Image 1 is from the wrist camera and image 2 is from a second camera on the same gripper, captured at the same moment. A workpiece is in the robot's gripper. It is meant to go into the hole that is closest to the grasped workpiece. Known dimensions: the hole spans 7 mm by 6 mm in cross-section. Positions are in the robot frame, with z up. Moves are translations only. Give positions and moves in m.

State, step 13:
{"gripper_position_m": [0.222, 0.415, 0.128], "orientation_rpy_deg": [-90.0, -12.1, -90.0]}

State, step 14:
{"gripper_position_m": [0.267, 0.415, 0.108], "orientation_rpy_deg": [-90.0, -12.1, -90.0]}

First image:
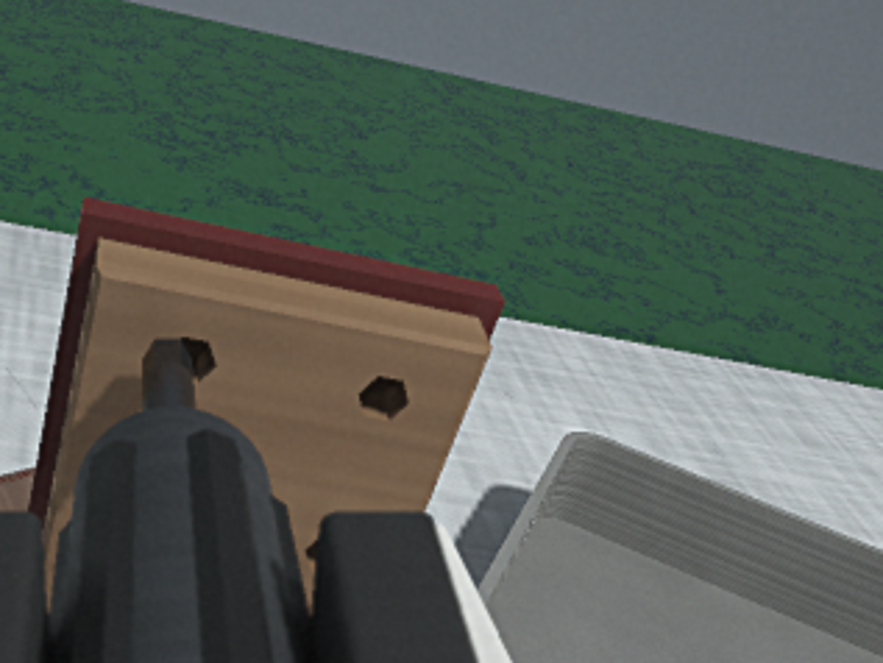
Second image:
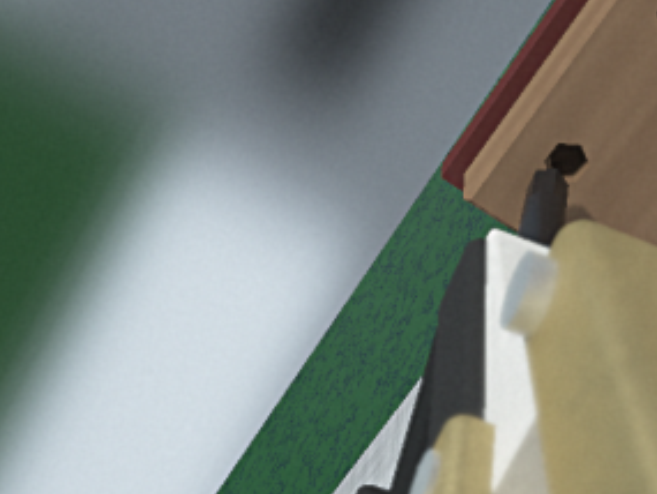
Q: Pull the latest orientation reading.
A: [-90.0, -12.1, -90.0]
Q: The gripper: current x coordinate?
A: 0.267 m
